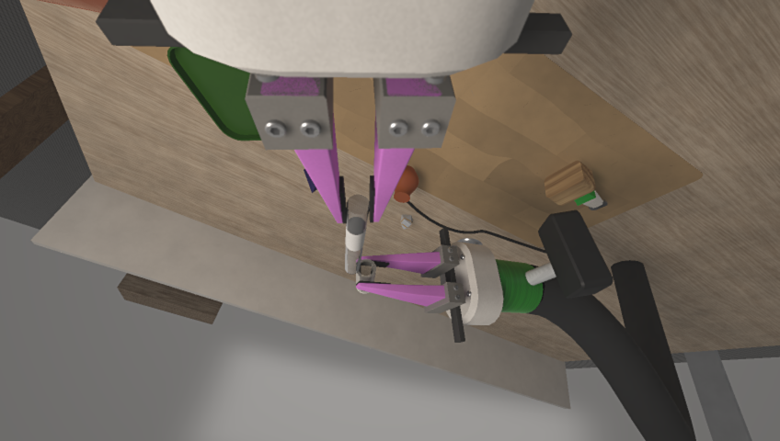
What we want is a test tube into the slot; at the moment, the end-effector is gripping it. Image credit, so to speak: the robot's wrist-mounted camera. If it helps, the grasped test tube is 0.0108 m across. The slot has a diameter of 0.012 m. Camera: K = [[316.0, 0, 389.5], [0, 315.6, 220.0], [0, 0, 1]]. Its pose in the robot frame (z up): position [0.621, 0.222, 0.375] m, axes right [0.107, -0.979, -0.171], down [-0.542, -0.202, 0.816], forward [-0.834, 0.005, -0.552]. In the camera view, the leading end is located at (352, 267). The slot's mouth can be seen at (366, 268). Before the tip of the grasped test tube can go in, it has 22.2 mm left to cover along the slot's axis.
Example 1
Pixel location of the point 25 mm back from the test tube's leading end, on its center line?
(353, 255)
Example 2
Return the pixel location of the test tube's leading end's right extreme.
(358, 267)
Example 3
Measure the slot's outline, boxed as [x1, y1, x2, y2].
[358, 261, 373, 275]
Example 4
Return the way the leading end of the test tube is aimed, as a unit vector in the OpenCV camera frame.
[-0.14, 0.46, 0.88]
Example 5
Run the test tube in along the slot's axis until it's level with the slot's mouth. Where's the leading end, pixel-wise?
(352, 277)
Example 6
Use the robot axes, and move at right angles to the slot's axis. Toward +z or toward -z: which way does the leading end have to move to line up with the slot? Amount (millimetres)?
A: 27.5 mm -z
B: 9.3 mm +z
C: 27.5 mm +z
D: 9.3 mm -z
D
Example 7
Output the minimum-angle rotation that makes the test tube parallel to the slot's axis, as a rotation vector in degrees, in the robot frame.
[0, 0, 3]
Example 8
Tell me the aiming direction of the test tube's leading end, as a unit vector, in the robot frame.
[-0.99, 0.05, -0.09]
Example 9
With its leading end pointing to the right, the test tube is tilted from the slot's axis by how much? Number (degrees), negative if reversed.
-3
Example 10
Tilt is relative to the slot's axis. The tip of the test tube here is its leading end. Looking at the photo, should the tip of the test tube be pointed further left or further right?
It should be pointed further right.
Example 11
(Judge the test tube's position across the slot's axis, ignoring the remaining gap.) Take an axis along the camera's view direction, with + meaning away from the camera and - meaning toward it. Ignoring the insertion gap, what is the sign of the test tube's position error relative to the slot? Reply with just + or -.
-
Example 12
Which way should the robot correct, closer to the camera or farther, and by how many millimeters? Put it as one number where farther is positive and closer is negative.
+7.4 mm
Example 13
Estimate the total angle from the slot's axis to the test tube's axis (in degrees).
3°
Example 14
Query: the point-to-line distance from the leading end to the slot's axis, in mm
12.8 mm
